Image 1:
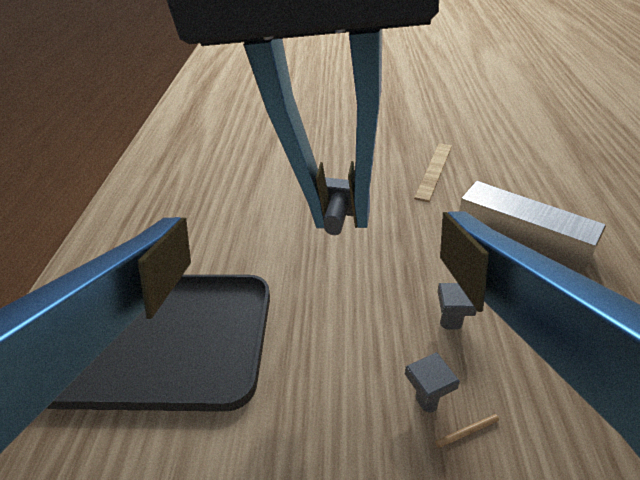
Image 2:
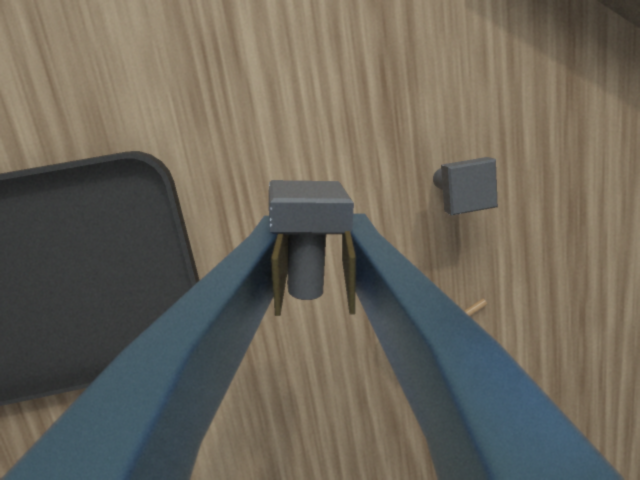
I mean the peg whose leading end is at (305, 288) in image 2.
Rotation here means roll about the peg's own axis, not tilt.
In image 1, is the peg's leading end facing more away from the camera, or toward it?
toward

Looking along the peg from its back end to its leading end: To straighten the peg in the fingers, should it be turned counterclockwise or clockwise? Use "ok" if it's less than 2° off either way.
clockwise
